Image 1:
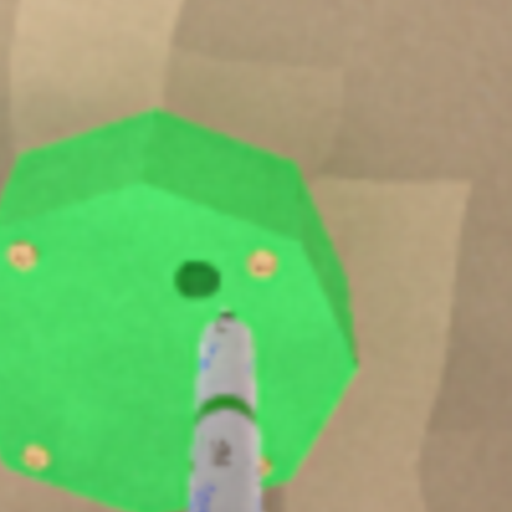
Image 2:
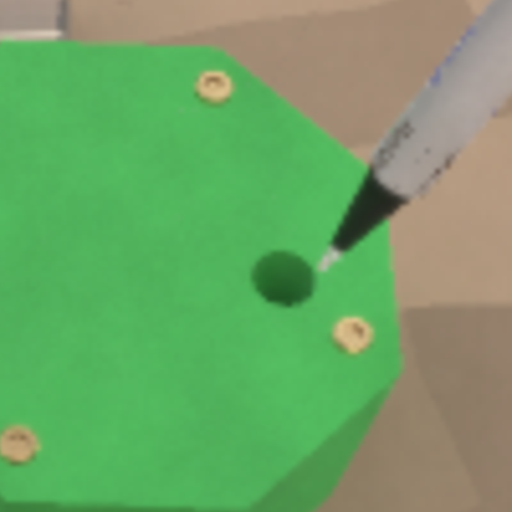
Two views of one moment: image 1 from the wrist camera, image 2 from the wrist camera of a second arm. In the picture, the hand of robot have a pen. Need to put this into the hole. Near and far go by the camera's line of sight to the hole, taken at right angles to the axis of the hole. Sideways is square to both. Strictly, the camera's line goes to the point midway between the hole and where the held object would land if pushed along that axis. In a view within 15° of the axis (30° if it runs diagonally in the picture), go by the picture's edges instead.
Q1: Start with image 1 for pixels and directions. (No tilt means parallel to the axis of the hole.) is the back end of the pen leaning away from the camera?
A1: no
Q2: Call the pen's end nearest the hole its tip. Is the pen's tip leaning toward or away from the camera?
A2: It's leaning away from the camera.
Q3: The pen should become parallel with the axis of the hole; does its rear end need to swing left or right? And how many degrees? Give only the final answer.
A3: 0°
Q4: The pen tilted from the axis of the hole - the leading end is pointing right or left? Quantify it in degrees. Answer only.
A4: 0°
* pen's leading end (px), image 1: [226, 310]
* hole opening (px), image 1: [197, 280]
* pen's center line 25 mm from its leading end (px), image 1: [226, 353]
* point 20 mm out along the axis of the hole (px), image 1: [191, 338]
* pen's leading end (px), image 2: [320, 268]
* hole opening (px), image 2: [283, 278]
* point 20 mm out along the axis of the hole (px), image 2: [323, 185]
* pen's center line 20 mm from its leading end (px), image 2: [405, 164]
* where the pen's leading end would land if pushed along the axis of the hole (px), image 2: [300, 312]
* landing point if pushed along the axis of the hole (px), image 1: [228, 282]
